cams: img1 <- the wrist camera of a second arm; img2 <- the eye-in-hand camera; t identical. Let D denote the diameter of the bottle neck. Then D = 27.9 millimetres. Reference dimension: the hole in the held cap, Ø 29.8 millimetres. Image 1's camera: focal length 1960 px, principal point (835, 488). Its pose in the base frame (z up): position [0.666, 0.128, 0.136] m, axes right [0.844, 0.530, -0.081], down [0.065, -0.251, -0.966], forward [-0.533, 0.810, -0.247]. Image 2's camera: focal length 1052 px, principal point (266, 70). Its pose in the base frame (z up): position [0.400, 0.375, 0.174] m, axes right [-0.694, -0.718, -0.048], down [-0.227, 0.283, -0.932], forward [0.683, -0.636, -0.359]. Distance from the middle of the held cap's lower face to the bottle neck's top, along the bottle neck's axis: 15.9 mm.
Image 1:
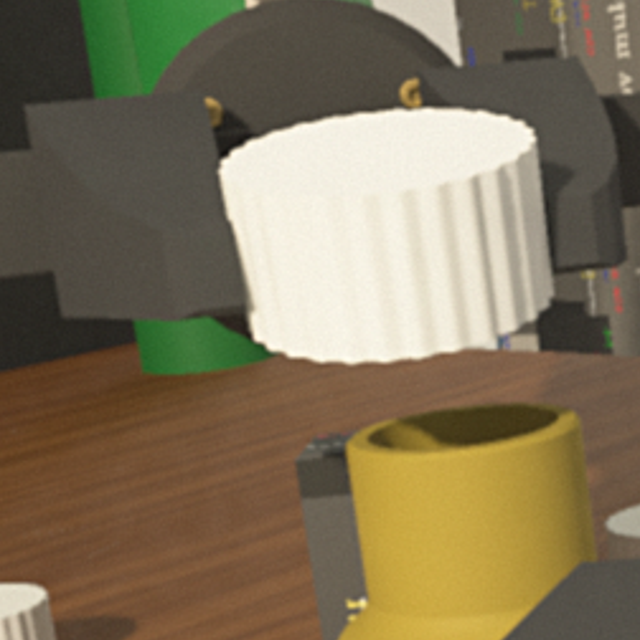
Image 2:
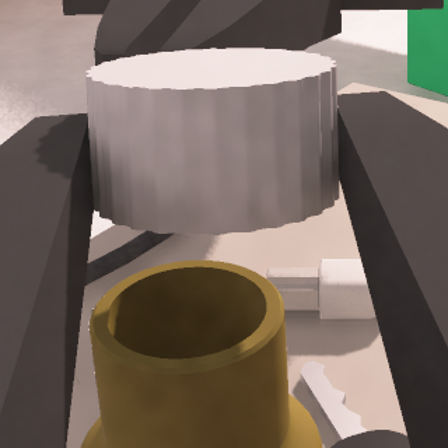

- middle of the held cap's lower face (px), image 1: (403, 305)
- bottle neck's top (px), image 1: (463, 427)
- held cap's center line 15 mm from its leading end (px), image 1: (384, 180)
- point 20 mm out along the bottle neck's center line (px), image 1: (441, 262)
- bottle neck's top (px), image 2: (187, 309)
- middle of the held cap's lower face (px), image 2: (216, 196)
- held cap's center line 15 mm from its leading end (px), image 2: (212, 91)
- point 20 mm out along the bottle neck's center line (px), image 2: (176, 184)
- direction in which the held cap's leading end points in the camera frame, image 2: [0.03, 0.99, 0.16]
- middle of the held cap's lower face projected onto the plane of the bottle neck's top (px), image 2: (224, 292)
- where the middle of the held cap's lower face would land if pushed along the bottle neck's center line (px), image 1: (421, 439)

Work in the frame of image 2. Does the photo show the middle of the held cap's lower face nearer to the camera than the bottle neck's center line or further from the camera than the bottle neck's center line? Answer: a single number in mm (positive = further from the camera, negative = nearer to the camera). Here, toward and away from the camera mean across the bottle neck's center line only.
+3

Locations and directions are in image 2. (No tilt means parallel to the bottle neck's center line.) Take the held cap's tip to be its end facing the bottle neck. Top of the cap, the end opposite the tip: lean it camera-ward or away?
Camera-ward

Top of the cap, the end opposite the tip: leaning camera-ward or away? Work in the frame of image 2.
Away

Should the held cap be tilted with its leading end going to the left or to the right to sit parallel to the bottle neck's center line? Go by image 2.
right

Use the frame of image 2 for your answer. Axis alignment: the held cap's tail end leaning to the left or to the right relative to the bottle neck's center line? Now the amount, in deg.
right, 2.1 degrees
